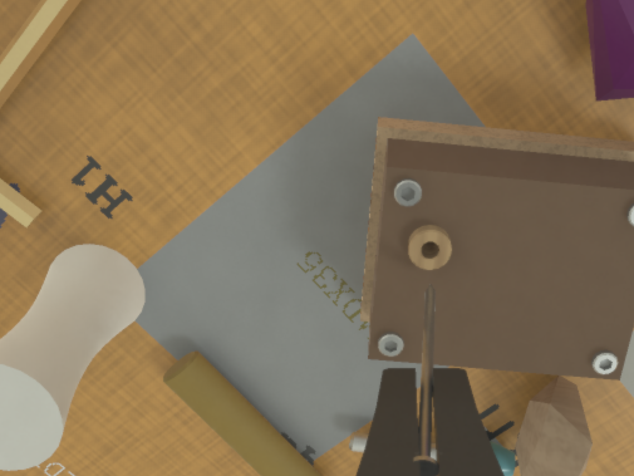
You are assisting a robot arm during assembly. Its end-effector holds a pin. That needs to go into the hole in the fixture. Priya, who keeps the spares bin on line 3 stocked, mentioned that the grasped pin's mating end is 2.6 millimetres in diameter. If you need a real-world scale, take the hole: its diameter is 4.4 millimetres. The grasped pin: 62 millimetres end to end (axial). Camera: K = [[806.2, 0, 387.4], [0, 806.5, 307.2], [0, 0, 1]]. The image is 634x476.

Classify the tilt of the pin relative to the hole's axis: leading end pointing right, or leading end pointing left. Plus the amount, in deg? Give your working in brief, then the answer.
Leading end at [430, 284]
50 mm back along its center line: [425, 425]
If it were straight, that would be at [443, 394]
The difference has a component of 22.3 px left
At about 5.26 px/mm, that's 22.3 / 5.26 = 4.2 mm
Its back end leans asin(4.2 / 50) = 5° that way, so its leading end points right
Answer: 5 degrees right
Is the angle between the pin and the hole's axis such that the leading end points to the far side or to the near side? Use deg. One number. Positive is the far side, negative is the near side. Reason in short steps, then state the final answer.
Leading end at [430, 284]
50 mm back along its center line: [425, 425]
If it were straight, that would be at [443, 394]
The difference has a component of 30.2 px to the far side
At about 4.42 px/mm, that's 30.2 / 4.42 = 6.8 mm
Its back end leans asin(6.8 / 50) = 8° that way, so its leading end points to the near side
Answer: -8
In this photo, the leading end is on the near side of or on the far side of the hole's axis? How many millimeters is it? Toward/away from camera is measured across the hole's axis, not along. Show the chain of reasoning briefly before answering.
Leading end at [430, 284], hole at [430, 250]
Gap along the axis ≈ 1.5 mm
Pushed straight in, it lands at [430, 281]
Its miss has a component of 30.8 px to the far side
Scale that way ≈ 3.78 px/mm
Offset = 30.8 / 3.78 = 8.1 mm
Answer: 8.1 mm to the far side
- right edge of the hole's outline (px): [439, 249]
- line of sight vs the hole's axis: 22 degrees
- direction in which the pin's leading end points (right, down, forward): [0.07, -0.57, 0.82]
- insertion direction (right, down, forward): [0.00, -0.44, 0.90]
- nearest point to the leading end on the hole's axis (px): [430, 253]
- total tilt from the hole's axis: 9 degrees
